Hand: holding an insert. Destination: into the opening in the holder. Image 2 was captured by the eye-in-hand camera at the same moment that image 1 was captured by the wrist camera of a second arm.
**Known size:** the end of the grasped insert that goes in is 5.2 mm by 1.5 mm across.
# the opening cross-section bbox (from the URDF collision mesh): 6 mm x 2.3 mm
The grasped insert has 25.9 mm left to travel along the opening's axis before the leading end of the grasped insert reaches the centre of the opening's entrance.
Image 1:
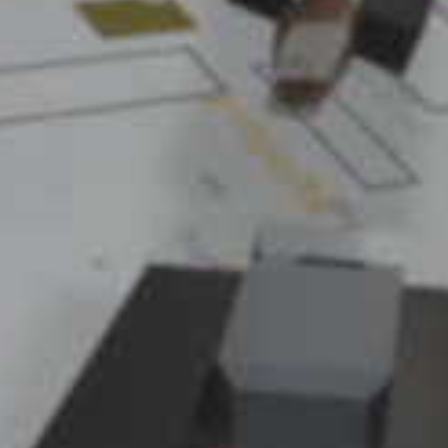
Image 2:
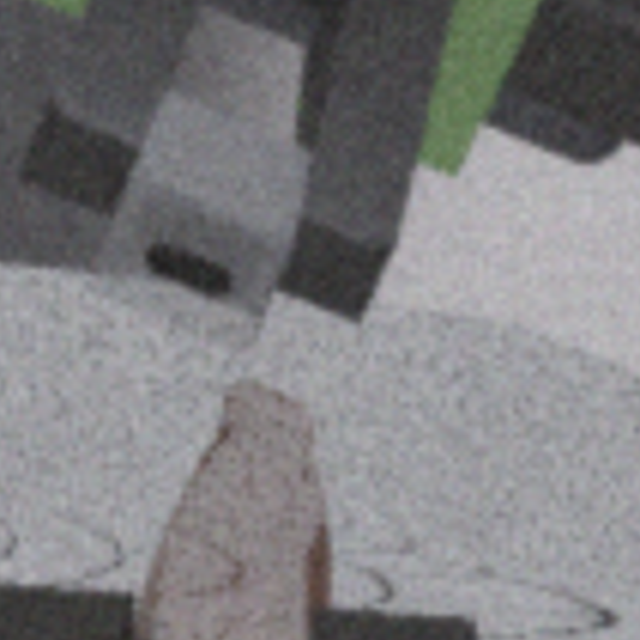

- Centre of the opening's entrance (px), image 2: (188, 270)
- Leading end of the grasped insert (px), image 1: (291, 110)
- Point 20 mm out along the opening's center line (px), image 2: (154, 382)
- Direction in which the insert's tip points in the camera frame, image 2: [0.10, -0.49, 0.87]
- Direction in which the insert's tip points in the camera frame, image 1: [-0.10, 0.42, -0.90]
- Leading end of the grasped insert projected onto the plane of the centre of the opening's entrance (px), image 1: (255, 218)
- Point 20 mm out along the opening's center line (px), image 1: (350, 178)
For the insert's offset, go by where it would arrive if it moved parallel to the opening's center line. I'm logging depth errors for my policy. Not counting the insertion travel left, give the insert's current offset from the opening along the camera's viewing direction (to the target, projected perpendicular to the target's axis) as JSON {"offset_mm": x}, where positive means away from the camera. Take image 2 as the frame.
{"offset_mm": -3.0}
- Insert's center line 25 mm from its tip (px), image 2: (233, 612)
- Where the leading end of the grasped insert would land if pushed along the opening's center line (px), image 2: (300, 252)
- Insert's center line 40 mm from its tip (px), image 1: (326, 7)
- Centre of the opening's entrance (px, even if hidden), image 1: (331, 271)
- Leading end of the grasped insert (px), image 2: (272, 401)
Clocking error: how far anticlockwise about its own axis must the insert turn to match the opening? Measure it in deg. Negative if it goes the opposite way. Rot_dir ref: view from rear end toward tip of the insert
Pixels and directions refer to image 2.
1
